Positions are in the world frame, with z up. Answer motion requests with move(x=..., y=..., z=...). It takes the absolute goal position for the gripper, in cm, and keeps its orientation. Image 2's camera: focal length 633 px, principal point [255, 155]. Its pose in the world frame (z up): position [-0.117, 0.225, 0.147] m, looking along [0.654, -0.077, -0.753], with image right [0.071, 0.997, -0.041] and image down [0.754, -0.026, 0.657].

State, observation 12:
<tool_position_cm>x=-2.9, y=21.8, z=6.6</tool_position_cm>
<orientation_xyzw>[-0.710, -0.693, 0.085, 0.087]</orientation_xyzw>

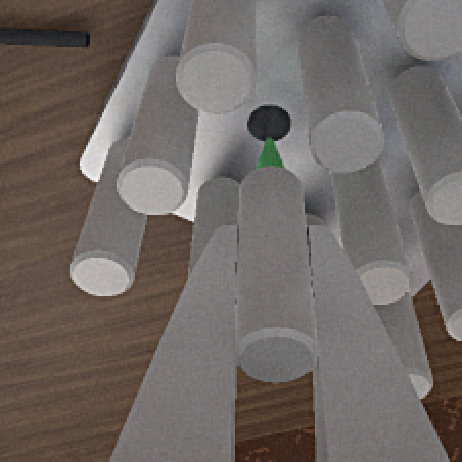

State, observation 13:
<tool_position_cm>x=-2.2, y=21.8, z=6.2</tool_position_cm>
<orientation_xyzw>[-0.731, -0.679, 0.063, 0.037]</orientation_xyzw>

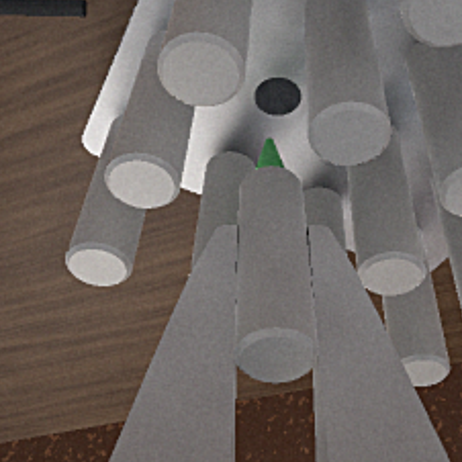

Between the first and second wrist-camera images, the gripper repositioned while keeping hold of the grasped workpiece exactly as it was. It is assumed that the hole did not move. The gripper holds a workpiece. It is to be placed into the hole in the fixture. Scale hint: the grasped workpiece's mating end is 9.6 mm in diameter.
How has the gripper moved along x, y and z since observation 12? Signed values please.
x=0.7, y=0.0, z=-0.4
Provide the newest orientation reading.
[-0.731, -0.679, 0.063, 0.037]
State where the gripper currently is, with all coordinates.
x=-2.2, y=21.8, z=6.2
